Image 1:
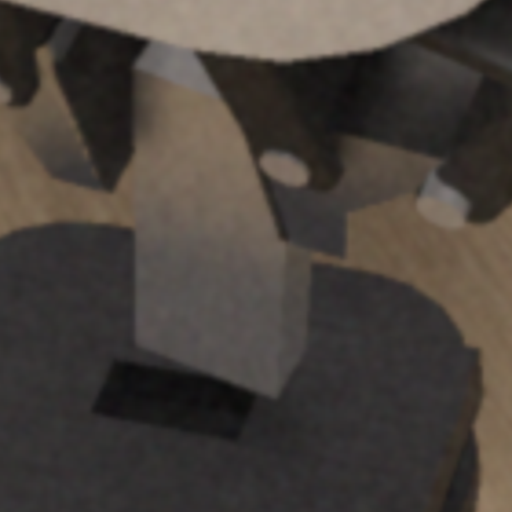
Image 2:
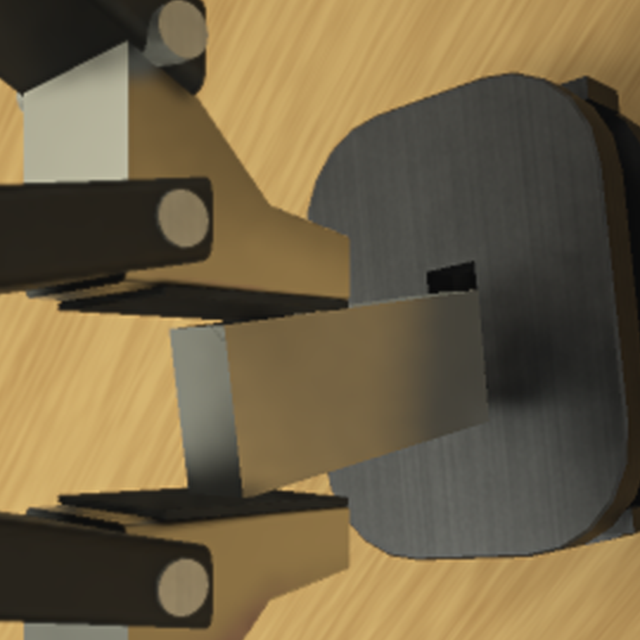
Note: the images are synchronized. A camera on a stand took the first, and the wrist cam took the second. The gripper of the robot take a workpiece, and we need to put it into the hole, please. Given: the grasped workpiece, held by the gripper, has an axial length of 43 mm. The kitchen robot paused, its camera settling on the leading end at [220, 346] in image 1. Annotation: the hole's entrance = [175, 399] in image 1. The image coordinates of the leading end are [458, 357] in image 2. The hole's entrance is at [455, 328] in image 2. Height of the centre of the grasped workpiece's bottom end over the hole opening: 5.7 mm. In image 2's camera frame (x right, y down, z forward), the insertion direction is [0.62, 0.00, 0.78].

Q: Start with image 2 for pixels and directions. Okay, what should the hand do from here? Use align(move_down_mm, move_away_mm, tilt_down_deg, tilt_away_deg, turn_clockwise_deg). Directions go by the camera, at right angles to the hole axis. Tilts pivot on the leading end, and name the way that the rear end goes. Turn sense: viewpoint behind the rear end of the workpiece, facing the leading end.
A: align(-3.6, 4.7, -9, 2, -7)

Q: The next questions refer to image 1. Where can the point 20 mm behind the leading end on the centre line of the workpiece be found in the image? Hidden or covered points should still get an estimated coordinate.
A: [224, 227]

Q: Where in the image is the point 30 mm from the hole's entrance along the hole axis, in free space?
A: [132, 211]

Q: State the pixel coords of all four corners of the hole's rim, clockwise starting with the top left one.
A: [114, 358], [261, 385], [237, 441], [89, 413]

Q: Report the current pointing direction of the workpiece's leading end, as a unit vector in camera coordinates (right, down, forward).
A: [-0.19, 0.58, 0.79]

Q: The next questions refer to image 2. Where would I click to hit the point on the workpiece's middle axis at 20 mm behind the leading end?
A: [359, 379]

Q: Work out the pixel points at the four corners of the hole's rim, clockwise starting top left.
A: [426, 271], [474, 260], [486, 387], [437, 394]

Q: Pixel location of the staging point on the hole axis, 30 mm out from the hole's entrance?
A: [300, 314]

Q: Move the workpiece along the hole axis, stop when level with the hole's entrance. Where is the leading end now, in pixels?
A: [483, 358]

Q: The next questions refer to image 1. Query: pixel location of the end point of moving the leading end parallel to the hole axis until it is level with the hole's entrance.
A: [227, 380]
